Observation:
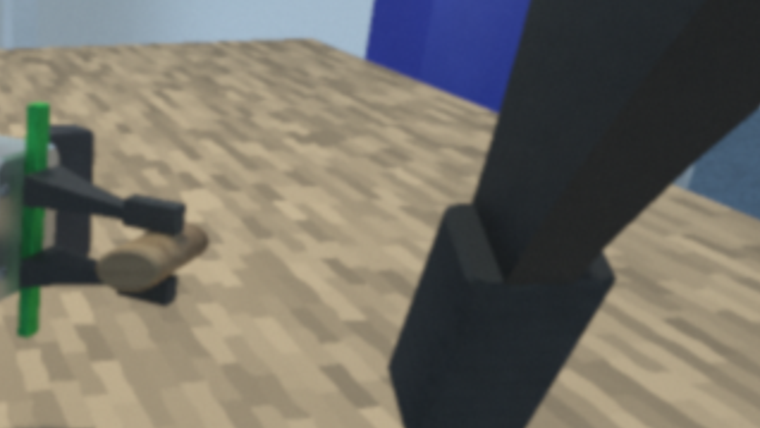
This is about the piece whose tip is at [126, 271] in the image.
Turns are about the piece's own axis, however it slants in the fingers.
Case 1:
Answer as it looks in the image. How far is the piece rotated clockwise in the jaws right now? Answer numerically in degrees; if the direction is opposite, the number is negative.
-13

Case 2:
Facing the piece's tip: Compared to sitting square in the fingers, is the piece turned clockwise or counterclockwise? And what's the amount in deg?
counterclockwise, 13°

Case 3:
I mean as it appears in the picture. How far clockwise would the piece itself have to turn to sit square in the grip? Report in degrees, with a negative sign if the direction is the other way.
13

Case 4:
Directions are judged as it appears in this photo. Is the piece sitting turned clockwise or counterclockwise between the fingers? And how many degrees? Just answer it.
counterclockwise, 13°
